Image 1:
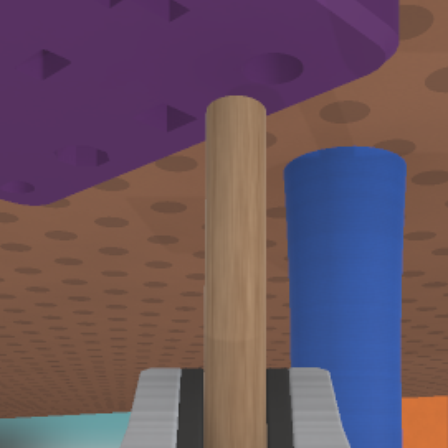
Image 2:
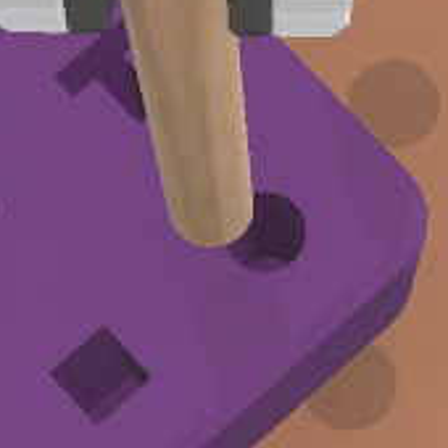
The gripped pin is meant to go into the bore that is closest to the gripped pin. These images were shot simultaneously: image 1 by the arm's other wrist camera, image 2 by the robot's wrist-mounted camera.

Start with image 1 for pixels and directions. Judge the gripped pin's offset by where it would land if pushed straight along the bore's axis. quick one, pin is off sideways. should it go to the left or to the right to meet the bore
to the right
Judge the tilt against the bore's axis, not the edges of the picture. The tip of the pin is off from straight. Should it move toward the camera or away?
toward
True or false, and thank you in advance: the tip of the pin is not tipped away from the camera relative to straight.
False
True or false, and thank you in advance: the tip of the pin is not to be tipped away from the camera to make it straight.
True
